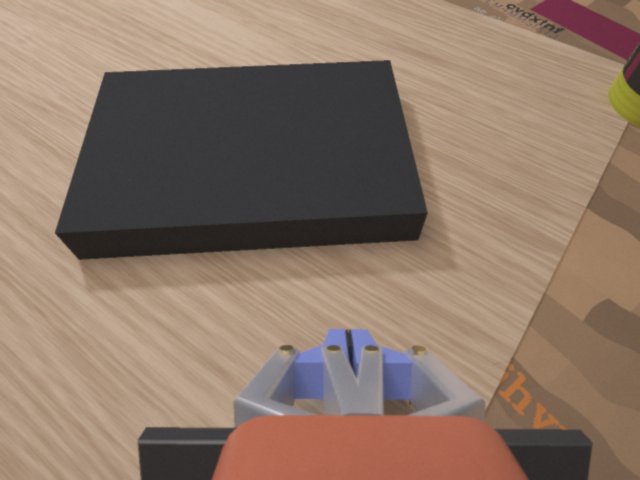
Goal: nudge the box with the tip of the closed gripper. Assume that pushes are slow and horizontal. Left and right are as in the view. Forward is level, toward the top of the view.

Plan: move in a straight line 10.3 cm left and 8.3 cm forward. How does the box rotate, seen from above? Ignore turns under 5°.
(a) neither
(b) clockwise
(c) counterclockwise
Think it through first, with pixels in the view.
The push goes from (347, 344) to (126, 177).
In the view, it goes mostly left.
The center of mass is at (249, 150). Projected to the push's height, it's at (251, 156).
The push's line passes below the center of mass.
Pushing left, below the center of mass, turns it clockwise.
Answer: b
